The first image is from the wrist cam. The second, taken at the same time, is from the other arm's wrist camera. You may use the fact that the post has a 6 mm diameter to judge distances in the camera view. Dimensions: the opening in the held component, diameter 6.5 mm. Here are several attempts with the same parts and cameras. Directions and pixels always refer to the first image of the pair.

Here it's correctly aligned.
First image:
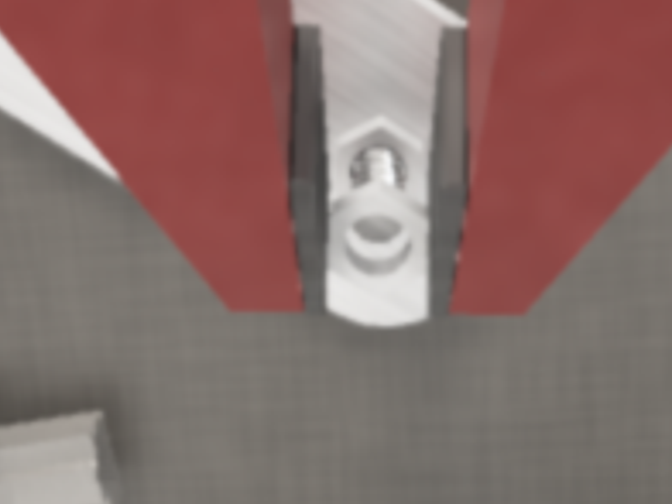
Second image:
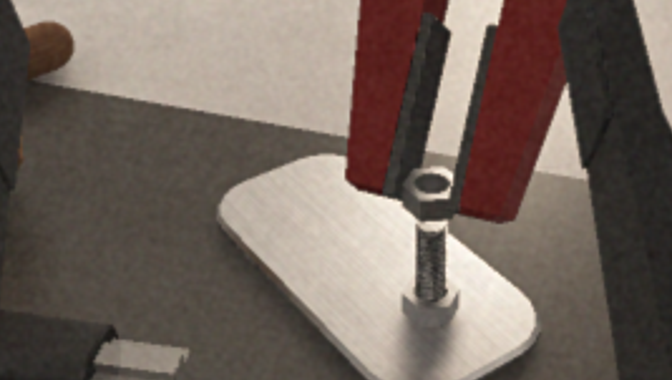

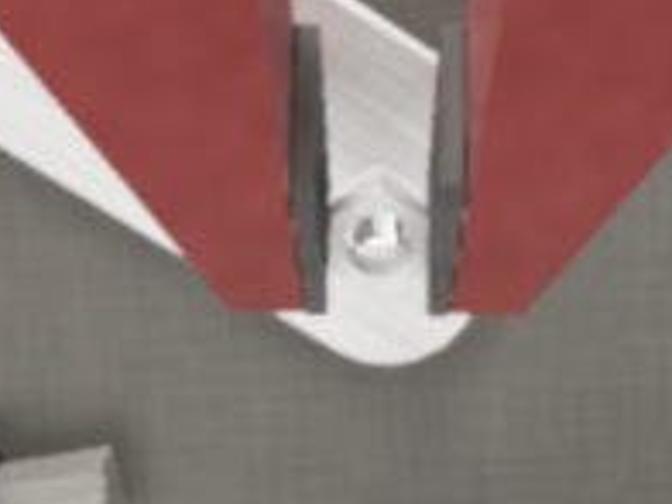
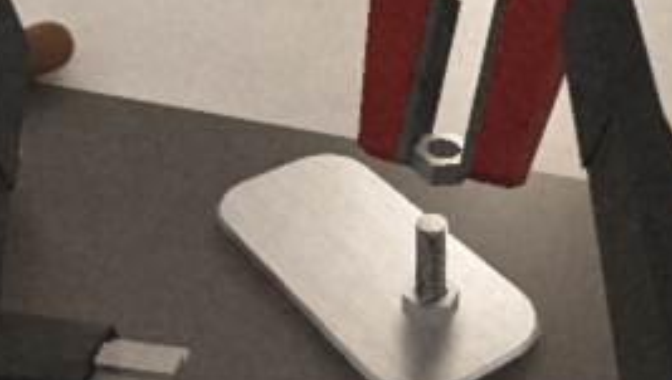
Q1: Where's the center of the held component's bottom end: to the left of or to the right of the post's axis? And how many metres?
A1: 0.000 m

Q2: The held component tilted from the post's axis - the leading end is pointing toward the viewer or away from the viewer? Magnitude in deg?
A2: 0.0°

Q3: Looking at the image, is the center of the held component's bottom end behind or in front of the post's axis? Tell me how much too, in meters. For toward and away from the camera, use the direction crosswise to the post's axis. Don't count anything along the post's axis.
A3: 0.007 m in front

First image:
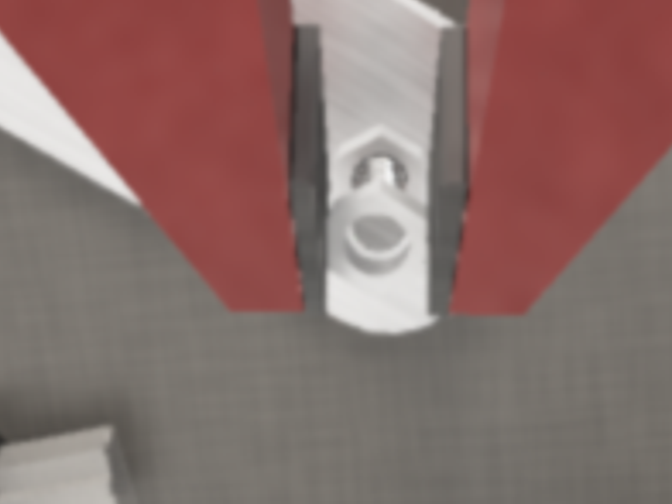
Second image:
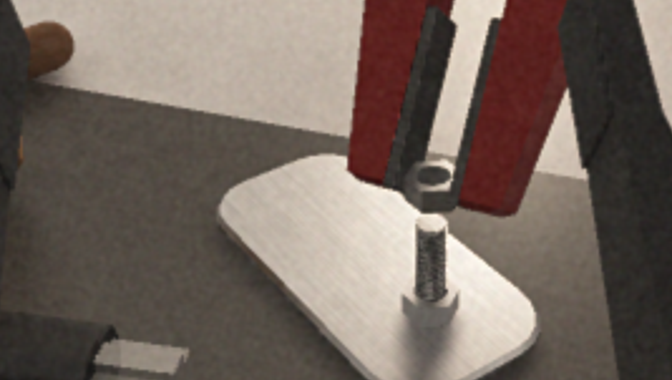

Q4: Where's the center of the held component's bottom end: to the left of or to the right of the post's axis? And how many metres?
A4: 0.000 m

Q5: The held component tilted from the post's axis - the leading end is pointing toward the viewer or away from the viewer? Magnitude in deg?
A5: 0.5° away

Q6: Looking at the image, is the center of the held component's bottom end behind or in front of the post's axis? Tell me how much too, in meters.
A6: 0.001 m in front

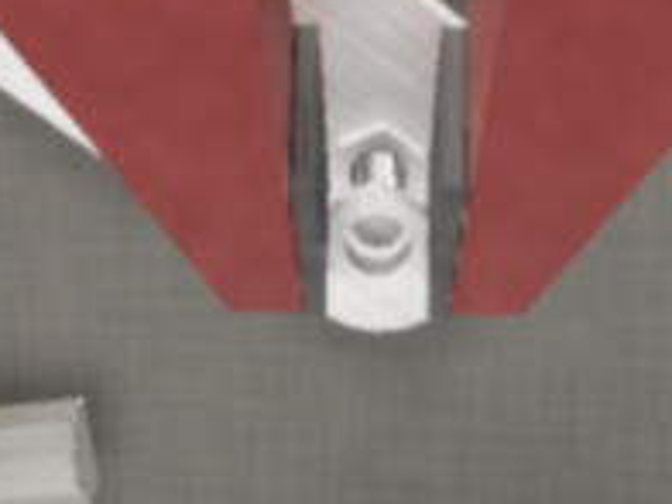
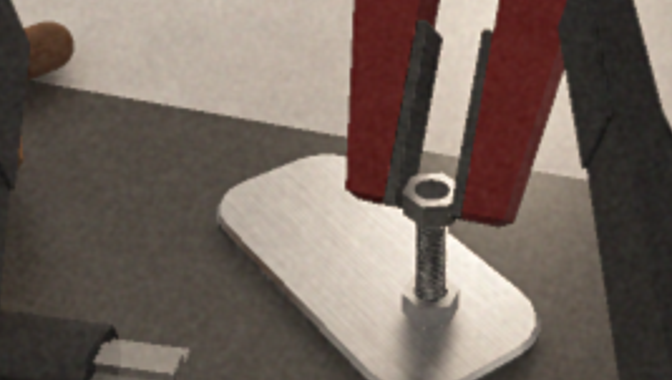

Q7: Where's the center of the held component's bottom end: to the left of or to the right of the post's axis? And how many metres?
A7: 0.000 m

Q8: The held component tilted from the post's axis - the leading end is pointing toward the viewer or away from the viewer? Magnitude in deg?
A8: 0.0°

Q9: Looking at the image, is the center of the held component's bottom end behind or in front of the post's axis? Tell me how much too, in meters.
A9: 0.000 m

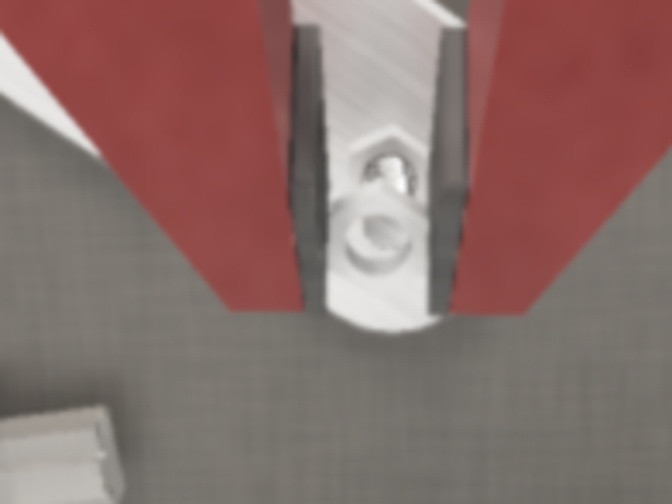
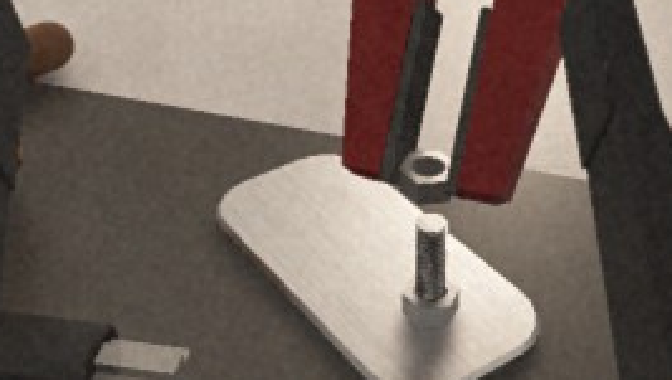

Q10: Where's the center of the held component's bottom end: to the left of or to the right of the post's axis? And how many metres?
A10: 0.001 m left

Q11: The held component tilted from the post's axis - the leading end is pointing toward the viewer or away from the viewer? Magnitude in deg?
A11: 0.1° toward

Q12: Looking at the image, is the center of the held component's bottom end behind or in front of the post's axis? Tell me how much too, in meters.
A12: 0.002 m in front

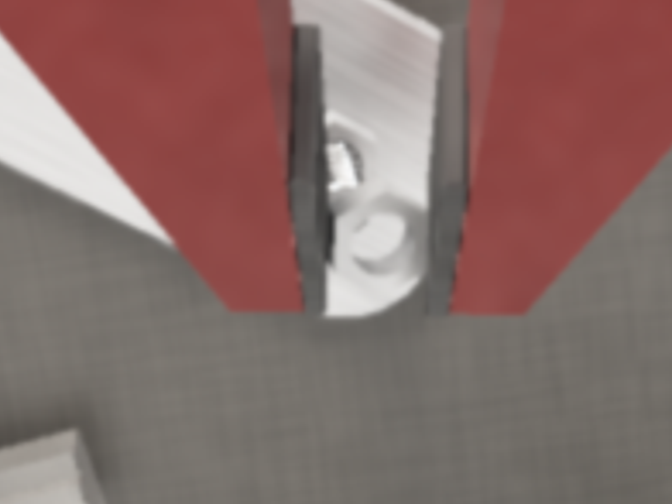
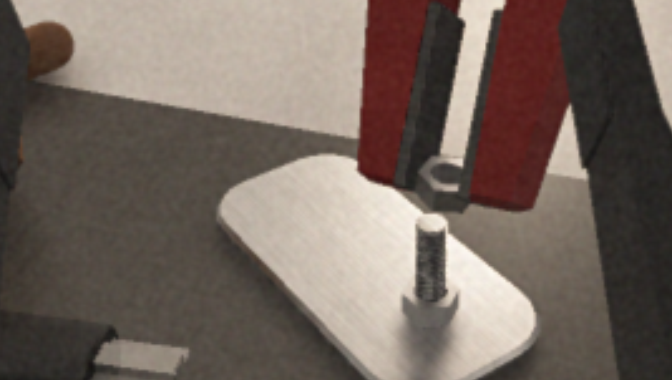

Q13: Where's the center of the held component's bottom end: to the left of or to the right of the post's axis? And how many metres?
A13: 0.002 m right
